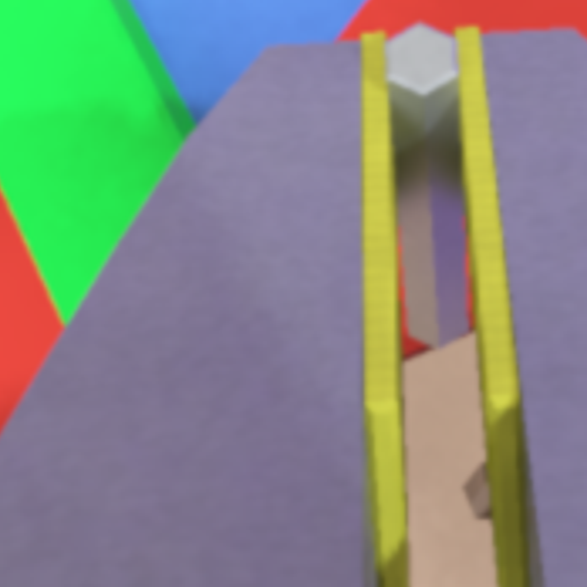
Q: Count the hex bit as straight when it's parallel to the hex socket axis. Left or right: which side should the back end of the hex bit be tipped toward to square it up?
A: Left
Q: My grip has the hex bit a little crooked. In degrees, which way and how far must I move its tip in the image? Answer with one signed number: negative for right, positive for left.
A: -3°
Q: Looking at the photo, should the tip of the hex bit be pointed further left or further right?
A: It should be pointed further right.
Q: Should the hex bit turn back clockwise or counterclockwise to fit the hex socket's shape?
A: counterclockwise
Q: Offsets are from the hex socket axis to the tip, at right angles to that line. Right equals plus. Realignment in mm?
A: 1.7 mm
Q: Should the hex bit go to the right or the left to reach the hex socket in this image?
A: The right
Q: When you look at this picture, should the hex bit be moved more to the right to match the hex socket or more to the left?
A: right
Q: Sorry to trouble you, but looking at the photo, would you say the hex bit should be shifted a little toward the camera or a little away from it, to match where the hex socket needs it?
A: toward
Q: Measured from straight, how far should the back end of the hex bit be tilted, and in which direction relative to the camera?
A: 4°, toward the camera
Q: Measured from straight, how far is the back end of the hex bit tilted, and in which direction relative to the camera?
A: 4°, away from the camera
